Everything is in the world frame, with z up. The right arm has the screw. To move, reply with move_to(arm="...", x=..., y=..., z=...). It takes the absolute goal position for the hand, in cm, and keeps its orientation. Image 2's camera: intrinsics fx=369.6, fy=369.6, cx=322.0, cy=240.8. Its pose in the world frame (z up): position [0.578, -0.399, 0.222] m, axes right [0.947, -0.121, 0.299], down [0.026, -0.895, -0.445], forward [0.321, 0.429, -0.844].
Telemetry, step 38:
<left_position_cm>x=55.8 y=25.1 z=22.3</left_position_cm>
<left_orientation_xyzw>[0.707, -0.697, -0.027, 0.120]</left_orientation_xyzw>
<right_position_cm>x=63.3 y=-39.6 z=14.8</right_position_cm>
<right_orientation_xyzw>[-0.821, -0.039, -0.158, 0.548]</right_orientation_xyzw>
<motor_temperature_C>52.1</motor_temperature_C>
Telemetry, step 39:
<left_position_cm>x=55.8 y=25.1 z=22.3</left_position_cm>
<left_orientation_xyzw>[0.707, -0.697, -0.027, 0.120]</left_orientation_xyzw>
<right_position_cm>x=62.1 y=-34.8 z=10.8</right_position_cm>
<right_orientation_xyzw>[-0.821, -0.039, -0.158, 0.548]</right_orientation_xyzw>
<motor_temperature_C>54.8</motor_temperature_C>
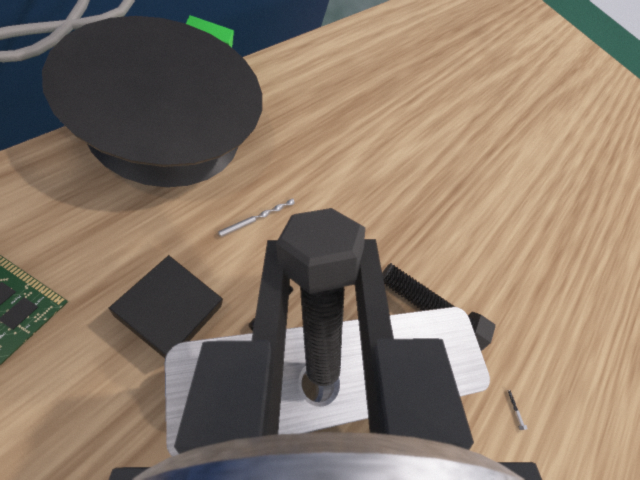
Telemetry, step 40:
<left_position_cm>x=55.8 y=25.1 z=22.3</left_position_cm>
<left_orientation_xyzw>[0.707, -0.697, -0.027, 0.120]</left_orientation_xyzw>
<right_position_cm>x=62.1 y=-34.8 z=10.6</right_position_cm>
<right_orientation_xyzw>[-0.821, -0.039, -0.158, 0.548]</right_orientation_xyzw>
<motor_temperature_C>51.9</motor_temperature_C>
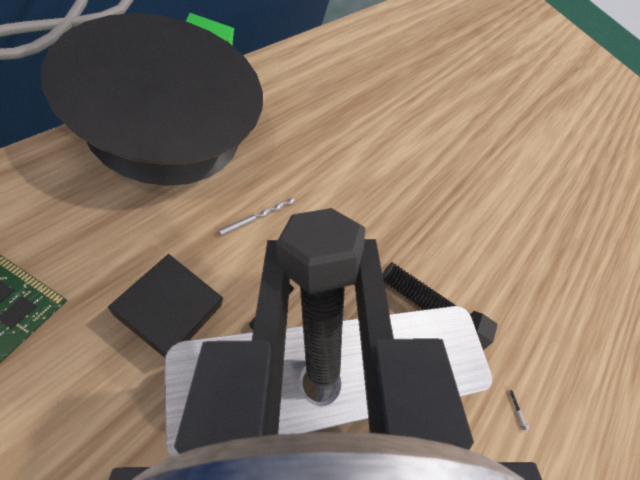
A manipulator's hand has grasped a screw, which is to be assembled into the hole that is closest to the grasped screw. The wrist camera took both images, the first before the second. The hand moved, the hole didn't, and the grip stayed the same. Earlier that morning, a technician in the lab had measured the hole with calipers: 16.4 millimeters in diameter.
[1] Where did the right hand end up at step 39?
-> x=62.1 y=-34.8 z=10.8

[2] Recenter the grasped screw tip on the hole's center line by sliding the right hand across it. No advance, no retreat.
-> move_to(arm="right", x=62.2, y=-35.2, z=10.6)

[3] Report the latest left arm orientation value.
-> [0.707, -0.697, -0.027, 0.120]
